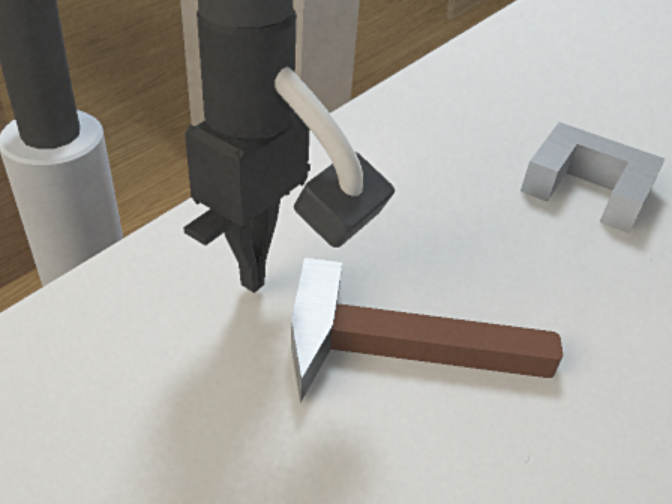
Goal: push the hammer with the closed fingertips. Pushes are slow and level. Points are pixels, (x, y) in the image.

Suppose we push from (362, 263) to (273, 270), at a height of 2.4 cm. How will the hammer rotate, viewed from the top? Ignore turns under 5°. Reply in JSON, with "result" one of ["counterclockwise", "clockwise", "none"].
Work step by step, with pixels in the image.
In the image, it goes mostly left.
The center of mass is at (325, 318). Projected to the push's height, it's at (326, 308).
The push's line passes above the center of mass.
Pushing left, above the center of mass, turns it counterclockwise.
Answer: {"result": "counterclockwise"}
